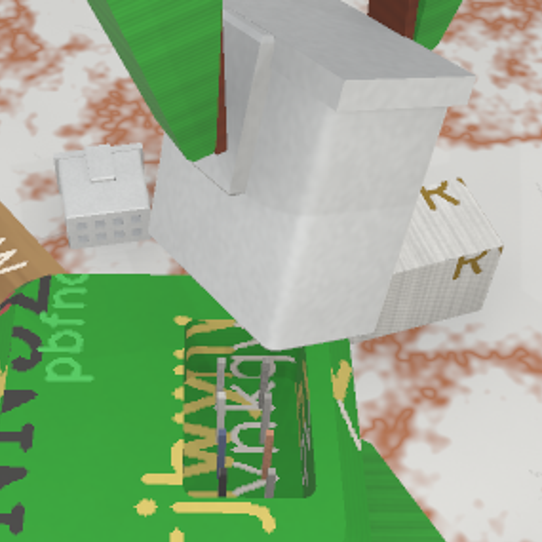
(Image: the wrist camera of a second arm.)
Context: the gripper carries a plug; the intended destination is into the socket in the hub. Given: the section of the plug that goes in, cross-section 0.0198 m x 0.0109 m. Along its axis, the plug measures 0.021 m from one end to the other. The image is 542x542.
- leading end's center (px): (256, 281)
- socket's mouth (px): (246, 403)
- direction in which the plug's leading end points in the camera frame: [-0.16, 0.78, 0.61]
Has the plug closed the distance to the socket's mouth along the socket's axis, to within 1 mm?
no
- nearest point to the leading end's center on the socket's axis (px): (253, 322)
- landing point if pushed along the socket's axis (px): (249, 363)
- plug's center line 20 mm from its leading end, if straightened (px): (273, 69)
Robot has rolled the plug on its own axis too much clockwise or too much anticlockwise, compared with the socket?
anticlockwise
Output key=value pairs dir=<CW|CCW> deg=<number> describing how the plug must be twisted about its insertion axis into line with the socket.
dir=CW deg=29
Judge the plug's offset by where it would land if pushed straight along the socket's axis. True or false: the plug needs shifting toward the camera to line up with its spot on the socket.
True
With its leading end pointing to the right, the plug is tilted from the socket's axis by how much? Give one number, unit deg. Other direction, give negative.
-8
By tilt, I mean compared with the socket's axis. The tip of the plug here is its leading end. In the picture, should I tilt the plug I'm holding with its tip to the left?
No
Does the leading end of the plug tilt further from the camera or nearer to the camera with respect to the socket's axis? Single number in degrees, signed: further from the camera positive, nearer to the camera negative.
-17
